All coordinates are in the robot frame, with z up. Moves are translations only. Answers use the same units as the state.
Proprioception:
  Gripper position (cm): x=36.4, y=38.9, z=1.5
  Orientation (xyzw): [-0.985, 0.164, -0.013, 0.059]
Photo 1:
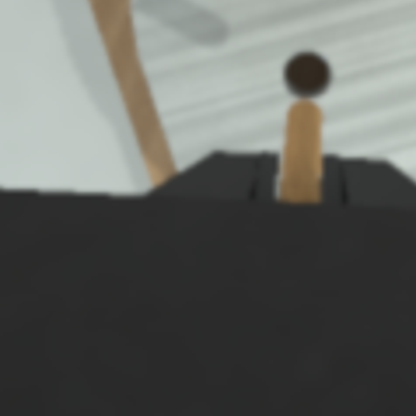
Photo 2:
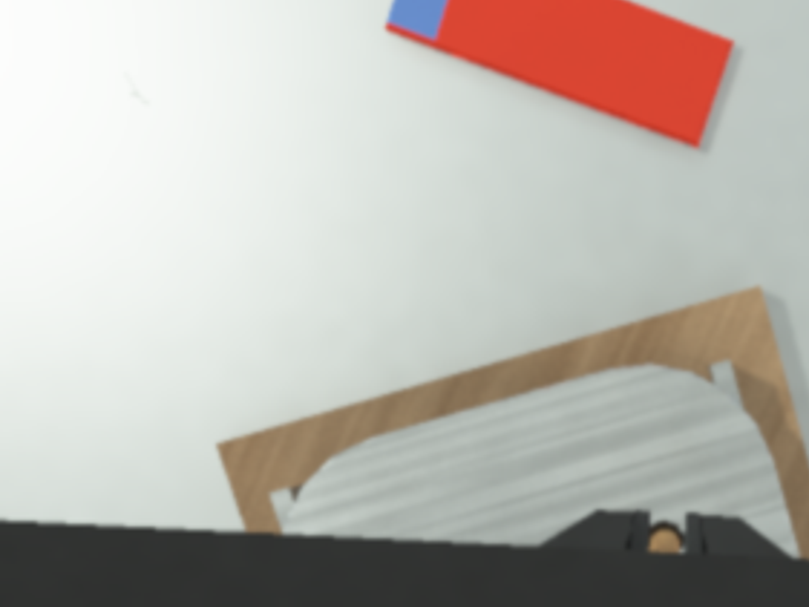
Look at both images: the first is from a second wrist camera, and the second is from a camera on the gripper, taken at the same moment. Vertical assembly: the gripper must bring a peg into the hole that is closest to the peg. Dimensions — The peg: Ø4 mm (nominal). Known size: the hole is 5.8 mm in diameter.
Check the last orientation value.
[-0.985, 0.164, -0.013, 0.059]
